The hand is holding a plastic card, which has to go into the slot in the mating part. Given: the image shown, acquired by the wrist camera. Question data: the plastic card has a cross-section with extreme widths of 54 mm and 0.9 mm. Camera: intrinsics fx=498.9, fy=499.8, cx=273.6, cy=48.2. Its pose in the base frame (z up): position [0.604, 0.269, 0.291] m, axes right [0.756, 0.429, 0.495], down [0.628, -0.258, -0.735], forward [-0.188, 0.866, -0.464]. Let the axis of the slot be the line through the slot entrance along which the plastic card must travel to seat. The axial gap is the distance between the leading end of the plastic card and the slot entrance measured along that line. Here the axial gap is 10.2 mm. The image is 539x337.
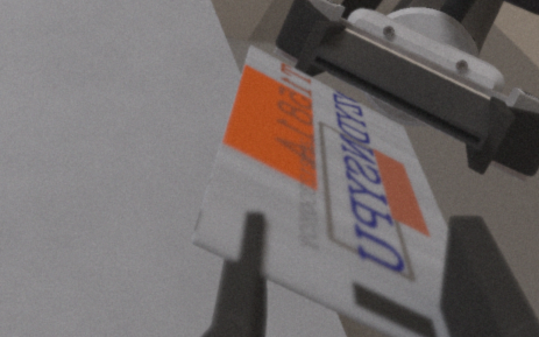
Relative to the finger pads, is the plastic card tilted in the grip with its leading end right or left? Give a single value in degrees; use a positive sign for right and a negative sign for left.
0
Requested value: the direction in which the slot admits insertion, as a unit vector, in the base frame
[0.00, 1.00, -0.05]
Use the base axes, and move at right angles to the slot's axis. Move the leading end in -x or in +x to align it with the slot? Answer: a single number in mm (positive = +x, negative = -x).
17.2
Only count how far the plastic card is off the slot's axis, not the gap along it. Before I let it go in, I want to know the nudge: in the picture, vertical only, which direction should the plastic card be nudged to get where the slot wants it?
Down
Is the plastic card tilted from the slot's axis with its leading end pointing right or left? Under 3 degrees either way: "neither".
left
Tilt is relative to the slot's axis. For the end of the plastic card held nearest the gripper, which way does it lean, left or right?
right
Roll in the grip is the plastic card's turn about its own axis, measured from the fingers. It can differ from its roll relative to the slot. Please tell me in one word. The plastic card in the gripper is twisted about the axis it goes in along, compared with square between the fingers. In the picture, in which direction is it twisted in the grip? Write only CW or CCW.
CW
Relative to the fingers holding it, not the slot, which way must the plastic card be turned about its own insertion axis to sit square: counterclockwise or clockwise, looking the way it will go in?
Counterclockwise
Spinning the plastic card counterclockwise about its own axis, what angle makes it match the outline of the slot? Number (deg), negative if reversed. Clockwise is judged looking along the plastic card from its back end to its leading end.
9
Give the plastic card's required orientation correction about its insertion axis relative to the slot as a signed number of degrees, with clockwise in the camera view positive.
-9°
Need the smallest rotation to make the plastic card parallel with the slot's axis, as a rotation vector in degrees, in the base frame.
[8, -1, -20]
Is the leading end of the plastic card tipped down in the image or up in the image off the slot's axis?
up
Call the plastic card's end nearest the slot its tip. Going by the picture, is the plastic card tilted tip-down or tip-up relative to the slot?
tip-up
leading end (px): [328, 87]
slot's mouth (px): [393, 98]
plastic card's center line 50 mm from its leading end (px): [341, 179]
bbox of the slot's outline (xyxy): [313, 55, 481, 145]
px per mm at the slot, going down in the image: 3.0
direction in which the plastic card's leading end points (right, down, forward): [0.05, -0.31, 0.95]
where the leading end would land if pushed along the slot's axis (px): [337, 78]
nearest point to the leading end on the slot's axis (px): [386, 108]
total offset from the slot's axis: 18.5 mm
